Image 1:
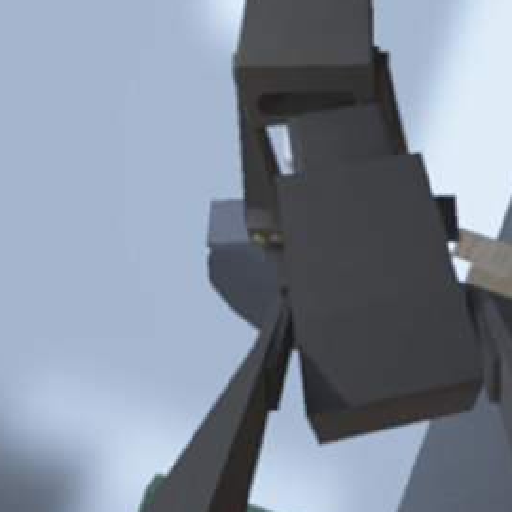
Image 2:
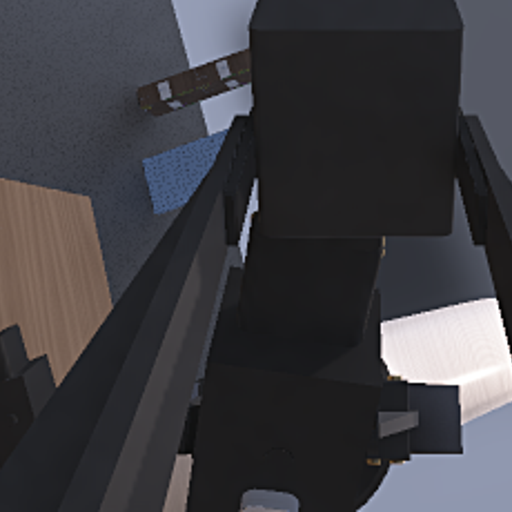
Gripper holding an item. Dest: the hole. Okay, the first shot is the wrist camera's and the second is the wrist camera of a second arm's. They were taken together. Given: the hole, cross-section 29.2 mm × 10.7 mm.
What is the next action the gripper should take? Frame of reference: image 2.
Tilt the item's rear end 10 deg right, pivoting on its tip. Shift the item 8 mm right and 1 mm toward the camera. Then guide it straight in.
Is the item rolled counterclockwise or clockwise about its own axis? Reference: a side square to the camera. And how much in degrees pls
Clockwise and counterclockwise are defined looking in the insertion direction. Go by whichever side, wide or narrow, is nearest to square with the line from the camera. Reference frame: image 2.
clockwise, 4 deg
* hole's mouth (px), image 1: (308, 105)
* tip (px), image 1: (336, 119)
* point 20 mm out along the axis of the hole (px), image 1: (305, 160)
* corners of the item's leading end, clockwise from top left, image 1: (287, 116), (382, 101), (383, 122), (291, 137)
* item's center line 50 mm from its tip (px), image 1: (368, 275)
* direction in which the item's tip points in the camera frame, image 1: [-0.21, -0.81, 0.55]
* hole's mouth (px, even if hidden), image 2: (357, 205)
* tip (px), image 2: (318, 228)
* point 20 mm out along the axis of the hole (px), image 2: (357, 282)
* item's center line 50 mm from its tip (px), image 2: (285, 402)
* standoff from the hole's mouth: 6 mm
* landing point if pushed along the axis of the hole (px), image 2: (317, 203)
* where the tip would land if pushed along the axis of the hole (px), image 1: (337, 103)
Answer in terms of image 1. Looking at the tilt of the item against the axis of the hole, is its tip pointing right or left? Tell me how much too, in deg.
left, 10 deg
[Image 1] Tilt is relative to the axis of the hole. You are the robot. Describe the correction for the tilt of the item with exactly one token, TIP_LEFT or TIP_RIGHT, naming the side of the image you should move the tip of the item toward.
TIP_RIGHT
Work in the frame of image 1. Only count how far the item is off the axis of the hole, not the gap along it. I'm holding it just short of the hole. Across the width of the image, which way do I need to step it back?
To the left.
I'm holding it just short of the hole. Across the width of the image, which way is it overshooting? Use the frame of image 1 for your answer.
To the right.
